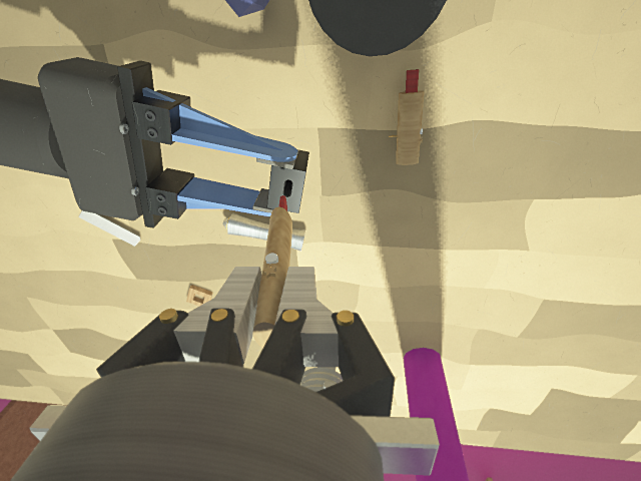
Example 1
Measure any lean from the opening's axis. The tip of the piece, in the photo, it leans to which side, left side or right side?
left

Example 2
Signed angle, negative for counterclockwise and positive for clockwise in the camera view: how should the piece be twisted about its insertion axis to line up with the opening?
14°

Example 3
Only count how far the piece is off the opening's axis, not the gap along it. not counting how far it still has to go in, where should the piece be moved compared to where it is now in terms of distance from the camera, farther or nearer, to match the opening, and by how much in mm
farther, 2.7 mm

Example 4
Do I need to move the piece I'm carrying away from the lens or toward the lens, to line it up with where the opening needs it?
I need to move it away from the lens.

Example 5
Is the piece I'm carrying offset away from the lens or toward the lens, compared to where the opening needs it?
It's offset toward the lens.

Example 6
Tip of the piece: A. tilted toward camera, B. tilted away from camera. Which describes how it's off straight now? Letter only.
A

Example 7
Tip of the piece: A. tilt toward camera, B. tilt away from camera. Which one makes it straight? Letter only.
B

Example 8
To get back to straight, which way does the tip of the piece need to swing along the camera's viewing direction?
Away from the camera
